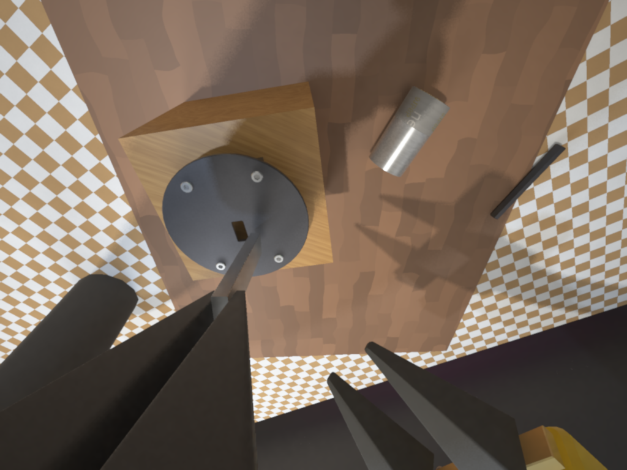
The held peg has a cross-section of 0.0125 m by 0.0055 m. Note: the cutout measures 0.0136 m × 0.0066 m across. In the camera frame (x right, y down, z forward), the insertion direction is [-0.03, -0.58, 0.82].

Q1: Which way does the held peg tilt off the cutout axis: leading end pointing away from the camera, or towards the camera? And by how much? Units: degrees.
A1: 14.7 degrees away
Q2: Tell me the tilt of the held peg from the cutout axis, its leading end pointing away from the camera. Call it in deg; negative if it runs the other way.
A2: 14.7
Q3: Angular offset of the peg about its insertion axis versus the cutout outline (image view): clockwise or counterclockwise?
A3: clockwise
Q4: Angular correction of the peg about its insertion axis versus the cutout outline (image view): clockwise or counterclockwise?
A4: counterclockwise
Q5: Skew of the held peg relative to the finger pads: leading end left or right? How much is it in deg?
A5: 0.0 degrees
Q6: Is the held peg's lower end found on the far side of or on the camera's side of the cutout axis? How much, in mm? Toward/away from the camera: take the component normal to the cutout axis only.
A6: 0.8 mm to the far side
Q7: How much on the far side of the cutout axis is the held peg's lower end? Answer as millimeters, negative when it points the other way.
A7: 0.8
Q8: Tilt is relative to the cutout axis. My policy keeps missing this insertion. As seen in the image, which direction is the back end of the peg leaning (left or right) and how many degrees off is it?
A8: Left, 6.6 degrees
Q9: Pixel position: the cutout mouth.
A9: (240, 231)
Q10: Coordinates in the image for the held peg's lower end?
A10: (256, 243)
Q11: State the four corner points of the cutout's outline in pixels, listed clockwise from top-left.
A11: (230, 222), (242, 220), (249, 240), (238, 242)
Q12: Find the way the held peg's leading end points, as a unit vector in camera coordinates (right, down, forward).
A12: [0.00, -0.33, 0.94]
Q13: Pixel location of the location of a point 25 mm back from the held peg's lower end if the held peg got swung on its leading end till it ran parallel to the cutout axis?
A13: (249, 274)
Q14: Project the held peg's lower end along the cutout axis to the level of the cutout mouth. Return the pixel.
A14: (257, 237)
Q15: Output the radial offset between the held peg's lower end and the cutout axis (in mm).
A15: 9.9
